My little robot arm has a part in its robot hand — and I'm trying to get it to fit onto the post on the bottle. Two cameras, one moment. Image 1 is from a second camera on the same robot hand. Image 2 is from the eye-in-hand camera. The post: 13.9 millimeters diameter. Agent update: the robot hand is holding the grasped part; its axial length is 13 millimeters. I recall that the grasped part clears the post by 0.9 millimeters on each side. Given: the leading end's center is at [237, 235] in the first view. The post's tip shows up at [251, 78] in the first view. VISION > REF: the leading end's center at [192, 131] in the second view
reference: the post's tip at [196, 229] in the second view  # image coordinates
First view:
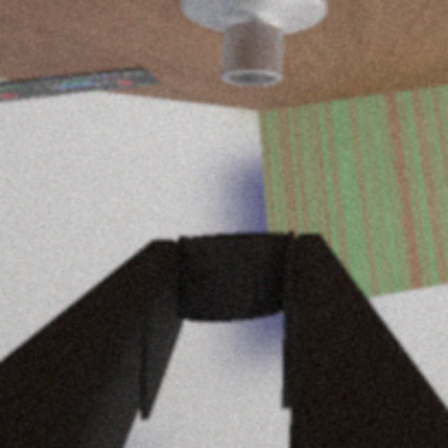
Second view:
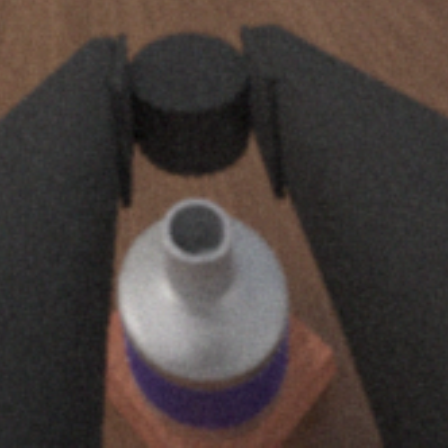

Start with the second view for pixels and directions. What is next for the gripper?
Tilt the part's rear end 3° closer to the camera, pivoting on its leading end. Shift the part 6.7 mm farther from the camera. Then push it straight on.
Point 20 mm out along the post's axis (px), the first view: [245, 170]
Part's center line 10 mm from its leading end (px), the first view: [233, 293]
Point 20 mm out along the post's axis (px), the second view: [190, 153]
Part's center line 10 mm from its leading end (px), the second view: [188, 83]
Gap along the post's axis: 32.6 mm
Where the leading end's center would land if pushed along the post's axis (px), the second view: [202, 261]
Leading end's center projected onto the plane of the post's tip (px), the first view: [247, 71]
